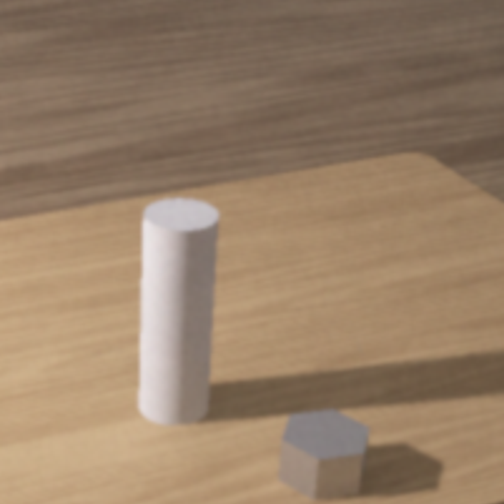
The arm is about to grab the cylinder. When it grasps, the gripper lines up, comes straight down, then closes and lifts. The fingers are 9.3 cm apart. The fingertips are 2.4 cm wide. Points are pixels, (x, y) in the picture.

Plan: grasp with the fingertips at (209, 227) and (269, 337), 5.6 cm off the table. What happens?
It slips out as the fingers close.
